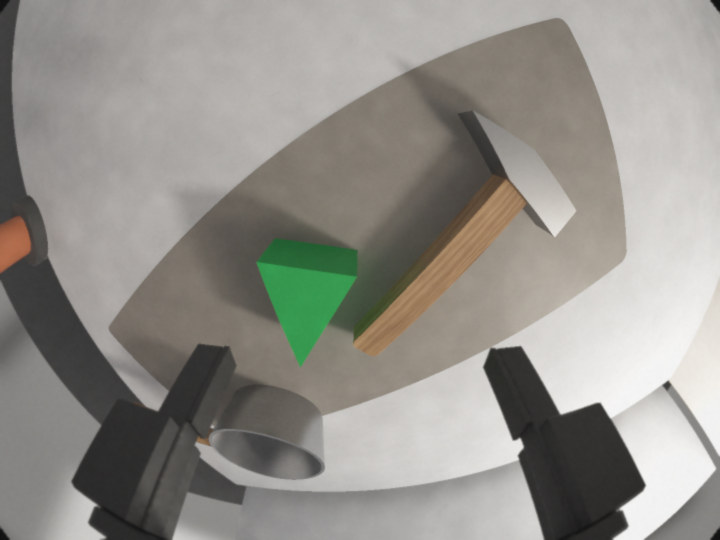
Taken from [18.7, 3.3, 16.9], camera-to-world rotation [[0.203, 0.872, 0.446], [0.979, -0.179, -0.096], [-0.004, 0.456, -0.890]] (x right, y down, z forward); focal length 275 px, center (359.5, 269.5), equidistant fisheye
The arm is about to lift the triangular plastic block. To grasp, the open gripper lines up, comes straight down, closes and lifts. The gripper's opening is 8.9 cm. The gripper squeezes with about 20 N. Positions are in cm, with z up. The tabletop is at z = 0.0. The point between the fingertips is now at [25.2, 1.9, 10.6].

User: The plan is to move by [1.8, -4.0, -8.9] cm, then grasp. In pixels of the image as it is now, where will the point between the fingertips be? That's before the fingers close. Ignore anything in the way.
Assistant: [306, 289]

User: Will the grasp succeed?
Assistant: Yes.

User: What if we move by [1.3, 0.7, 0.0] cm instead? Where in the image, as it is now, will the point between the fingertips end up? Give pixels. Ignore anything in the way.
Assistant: [385, 383]

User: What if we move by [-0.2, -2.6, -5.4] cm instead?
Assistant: [308, 288]
